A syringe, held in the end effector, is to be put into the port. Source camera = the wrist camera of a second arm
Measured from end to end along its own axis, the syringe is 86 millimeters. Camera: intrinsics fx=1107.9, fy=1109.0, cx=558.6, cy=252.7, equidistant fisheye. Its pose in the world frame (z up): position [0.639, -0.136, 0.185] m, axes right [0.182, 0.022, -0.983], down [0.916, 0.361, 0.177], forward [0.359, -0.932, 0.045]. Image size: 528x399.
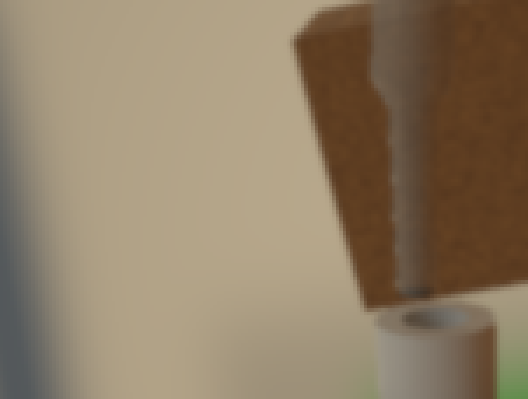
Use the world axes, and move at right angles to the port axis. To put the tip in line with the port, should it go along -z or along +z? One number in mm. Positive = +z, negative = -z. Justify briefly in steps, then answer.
Move right ≈ 2.0 mm, along [0.19, -0.10, -0.98]
Move farther from the camera ≈ 2.8 mm, along [0.09, -0.99, 0.12]
z: 2.0 × -0.98 + 2.8 × 0.12 = -1.6 mm
Answer: -1.6

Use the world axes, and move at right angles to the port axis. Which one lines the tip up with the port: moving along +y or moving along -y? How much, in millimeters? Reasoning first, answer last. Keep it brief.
Move right ≈ 2.0 mm, along [0.19, -0.10, -0.98]
Move farther from the camera ≈ 2.8 mm, along [0.09, -0.99, 0.12]
y: 2.0 × -0.1 + 2.8 × -0.99 = -3.0 mm
Answer: -y, 3.0 mm

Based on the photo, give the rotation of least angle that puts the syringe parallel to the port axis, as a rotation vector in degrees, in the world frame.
[1, 0, -4]

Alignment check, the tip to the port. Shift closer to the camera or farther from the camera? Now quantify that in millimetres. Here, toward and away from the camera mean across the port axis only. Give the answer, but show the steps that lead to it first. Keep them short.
Tip at [417, 292], port at [435, 317]
Gap along the axis ≈ 4.0 mm
Pushed straight in, it lands at [418, 325]
Its miss has a component of 7.4 px closer to the camera
Scale that way ≈ 2.67 px/mm
Offset = 7.4 / 2.67 = 2.8 mm
Answer: farther, 2.8 mm
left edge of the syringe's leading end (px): [398, 293]
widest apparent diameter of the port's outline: 68 px
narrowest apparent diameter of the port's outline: 21 px
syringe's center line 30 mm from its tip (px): [413, 25]
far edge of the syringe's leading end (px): [417, 288]
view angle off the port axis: 72°
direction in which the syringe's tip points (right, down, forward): [0.00, 0.98, 0.18]
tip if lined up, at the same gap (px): [434, 285]
